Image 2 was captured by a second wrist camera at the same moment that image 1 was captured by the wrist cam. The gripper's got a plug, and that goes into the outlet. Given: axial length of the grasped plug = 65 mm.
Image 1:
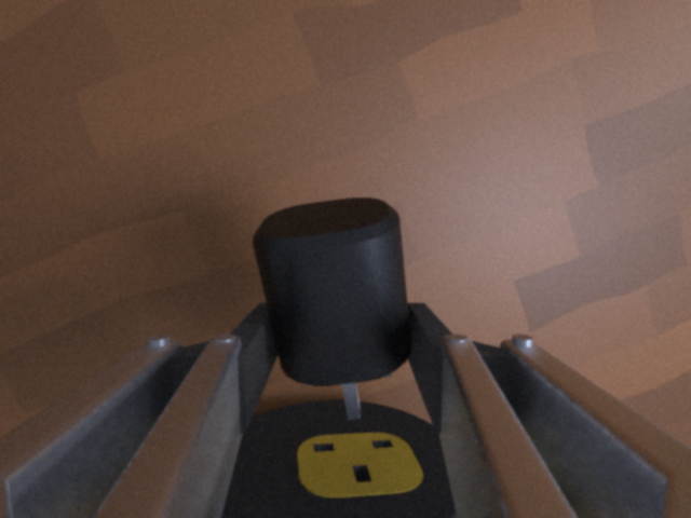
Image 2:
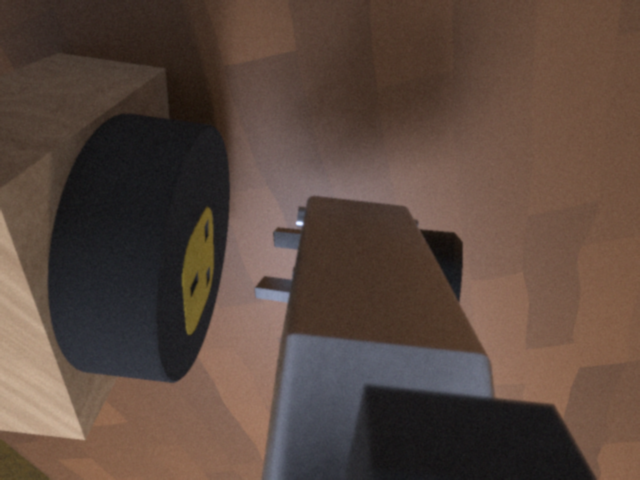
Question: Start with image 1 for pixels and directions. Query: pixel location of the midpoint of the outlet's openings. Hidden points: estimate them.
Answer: (357, 460)
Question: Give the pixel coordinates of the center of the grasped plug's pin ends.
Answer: (353, 396)
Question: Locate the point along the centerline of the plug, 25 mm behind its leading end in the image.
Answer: (343, 334)
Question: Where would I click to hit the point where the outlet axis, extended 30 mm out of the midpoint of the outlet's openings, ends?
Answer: (360, 379)
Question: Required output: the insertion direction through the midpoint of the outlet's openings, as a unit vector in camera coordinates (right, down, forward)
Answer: [-0.03, 0.99, 0.15]
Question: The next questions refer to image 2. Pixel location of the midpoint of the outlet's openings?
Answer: (200, 270)
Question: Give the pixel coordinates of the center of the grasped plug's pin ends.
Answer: (267, 275)
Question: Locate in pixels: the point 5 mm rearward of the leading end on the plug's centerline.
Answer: (280, 277)
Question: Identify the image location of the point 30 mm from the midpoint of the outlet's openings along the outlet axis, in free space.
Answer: (282, 281)
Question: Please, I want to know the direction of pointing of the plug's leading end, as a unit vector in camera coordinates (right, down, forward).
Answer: [-0.96, -0.10, 0.26]
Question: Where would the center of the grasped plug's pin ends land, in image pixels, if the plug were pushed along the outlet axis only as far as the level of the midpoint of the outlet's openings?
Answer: (199, 266)
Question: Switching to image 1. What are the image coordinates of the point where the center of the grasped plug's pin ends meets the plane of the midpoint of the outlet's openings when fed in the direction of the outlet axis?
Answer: (351, 462)
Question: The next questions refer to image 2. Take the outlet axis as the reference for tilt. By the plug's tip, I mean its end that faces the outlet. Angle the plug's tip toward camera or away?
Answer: toward
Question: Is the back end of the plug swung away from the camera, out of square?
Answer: No
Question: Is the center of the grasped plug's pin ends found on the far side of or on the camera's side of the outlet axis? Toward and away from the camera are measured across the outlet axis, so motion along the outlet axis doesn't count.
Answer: Camera's side
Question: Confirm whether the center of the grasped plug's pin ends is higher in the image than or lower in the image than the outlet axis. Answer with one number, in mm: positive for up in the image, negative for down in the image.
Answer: +1
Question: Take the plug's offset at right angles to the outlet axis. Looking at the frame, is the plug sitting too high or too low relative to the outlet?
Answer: Too high
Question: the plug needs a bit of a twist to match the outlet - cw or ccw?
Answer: ccw
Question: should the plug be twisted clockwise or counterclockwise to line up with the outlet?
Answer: counterclockwise
